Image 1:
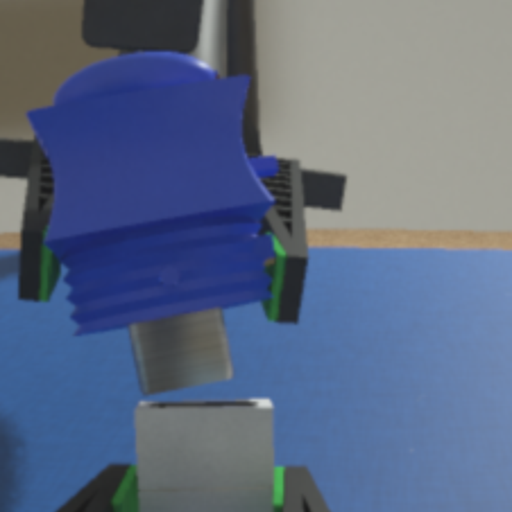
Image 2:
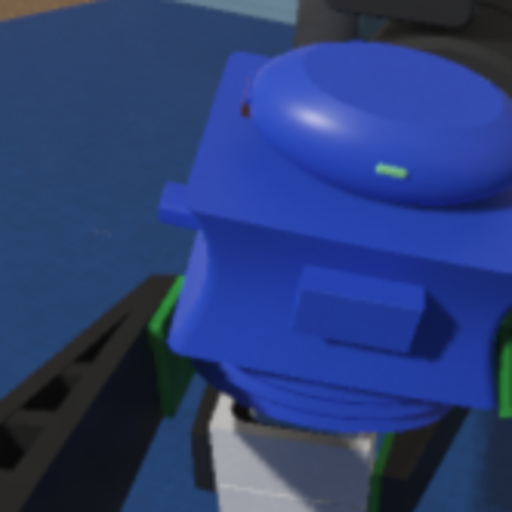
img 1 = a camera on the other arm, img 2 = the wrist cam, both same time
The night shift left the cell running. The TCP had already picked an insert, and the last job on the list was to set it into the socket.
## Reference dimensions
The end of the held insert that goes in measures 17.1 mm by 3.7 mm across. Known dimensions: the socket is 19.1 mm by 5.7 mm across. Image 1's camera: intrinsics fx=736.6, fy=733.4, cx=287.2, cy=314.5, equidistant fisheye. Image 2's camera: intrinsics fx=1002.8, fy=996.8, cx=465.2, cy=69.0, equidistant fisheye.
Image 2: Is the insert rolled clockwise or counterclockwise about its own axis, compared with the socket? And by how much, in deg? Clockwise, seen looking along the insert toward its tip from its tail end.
counterclockwise, 5 degrees
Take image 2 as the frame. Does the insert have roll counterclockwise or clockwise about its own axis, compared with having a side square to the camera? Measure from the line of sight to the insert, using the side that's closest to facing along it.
counterclockwise
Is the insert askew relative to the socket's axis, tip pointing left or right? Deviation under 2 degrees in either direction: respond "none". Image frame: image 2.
left
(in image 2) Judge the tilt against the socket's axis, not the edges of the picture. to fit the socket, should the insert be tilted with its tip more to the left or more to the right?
right
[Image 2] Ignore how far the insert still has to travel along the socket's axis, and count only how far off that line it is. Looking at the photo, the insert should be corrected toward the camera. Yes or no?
No
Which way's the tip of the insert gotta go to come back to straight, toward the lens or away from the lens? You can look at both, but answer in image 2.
Toward
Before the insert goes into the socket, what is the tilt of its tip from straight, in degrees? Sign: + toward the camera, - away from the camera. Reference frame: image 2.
-6°
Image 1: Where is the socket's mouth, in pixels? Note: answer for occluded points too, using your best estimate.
(204, 404)
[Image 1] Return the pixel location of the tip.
(188, 386)
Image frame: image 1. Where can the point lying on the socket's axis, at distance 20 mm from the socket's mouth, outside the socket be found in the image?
(201, 288)
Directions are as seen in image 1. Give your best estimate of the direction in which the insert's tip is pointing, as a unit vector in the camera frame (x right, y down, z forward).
[0.20, 0.98, -0.02]
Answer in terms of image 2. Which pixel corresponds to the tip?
(308, 421)
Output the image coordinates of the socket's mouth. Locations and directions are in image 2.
(294, 415)
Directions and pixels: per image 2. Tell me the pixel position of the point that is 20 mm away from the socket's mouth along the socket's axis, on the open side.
(292, 317)
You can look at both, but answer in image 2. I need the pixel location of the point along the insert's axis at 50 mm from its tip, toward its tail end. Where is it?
(383, 156)
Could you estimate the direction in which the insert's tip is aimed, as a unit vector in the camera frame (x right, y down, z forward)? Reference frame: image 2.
[-0.26, 0.80, 0.53]
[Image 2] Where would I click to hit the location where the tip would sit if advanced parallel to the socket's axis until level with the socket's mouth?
(309, 433)
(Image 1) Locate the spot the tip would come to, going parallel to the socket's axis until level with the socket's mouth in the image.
(189, 402)
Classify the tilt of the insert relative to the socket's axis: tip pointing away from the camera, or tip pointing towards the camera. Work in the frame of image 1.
towards
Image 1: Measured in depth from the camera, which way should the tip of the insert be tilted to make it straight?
Away from the camera
